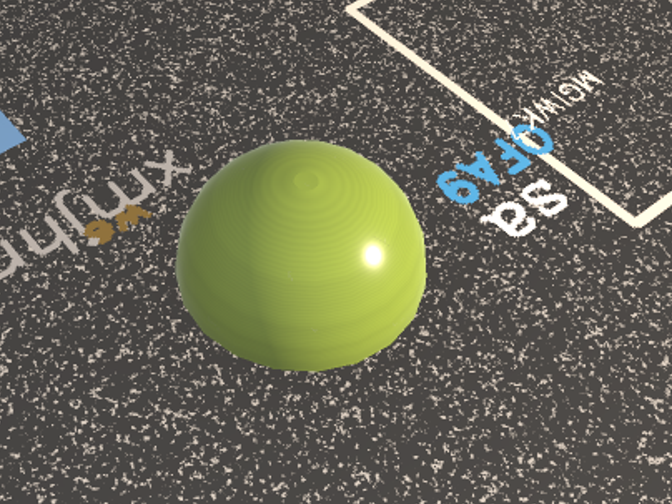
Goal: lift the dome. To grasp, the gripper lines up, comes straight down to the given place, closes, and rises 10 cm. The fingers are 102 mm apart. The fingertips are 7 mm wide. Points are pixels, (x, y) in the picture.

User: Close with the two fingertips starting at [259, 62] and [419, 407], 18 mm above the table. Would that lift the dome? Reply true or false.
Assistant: false
